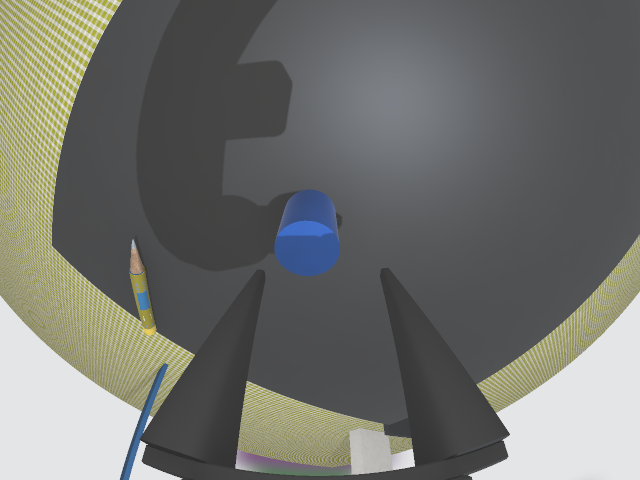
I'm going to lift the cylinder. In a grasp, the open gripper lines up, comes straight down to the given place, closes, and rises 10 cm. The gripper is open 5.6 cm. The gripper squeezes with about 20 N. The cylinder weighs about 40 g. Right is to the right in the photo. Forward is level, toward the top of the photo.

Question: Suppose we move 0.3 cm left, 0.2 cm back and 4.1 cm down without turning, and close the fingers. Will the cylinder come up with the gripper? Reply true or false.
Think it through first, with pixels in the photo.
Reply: Open fingertips: (273, 234) and (362, 233)
Their height above the table: 2.2 cm
Way in: clear.
The fingers overlap it by 2.4 cm from their tips.
Width at the pads: 3.4 cm
Once gripped, the pads press on it head-on.
Weight: about 40 g
Center of mass: (308, 229), 0.4 cm horizontally from the middle of where it's gripped
The pads can hold that.
Answer: true

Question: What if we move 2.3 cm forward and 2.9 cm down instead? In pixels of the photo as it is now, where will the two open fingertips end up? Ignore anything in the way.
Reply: (270, 206) and (374, 204)

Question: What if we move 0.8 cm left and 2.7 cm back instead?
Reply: (257, 311) and (358, 310)
